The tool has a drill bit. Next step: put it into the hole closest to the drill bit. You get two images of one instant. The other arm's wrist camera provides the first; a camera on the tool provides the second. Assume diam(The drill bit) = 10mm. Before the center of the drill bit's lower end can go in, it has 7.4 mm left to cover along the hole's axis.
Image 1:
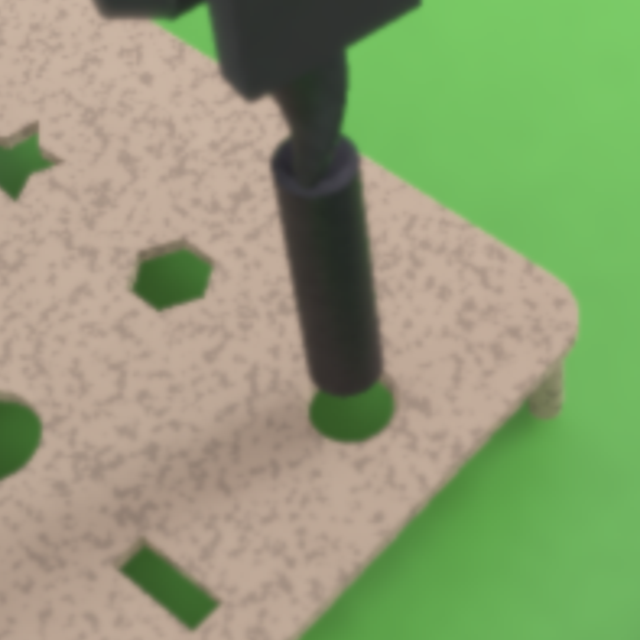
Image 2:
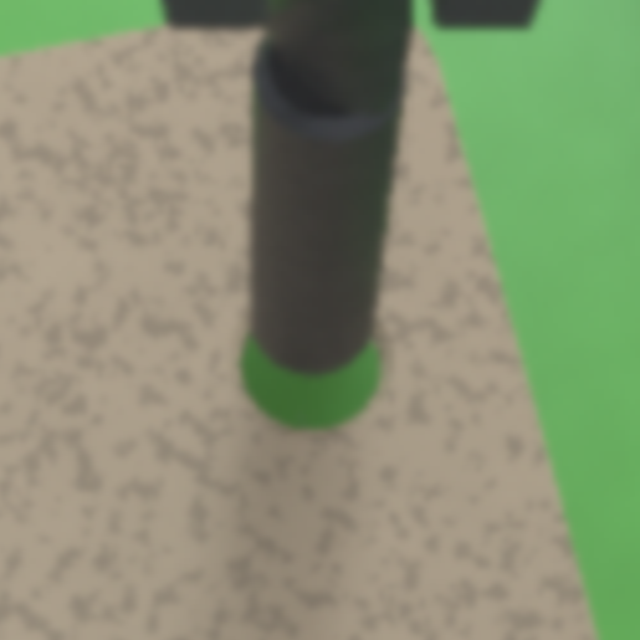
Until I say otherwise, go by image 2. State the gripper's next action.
It's lined up and straight, so push it straight in.
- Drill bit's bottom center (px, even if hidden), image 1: [346, 369]
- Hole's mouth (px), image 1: [350, 402]
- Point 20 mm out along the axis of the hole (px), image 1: [337, 313]
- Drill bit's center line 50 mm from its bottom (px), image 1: [306, 105]
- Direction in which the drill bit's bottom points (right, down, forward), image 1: [0.05, 0.59, 0.81]
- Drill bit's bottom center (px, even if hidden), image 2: [311, 321]
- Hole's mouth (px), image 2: [311, 359]
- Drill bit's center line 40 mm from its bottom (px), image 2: [329, 78]
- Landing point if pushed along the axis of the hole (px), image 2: [308, 356]
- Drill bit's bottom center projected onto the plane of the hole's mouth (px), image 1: [351, 400]
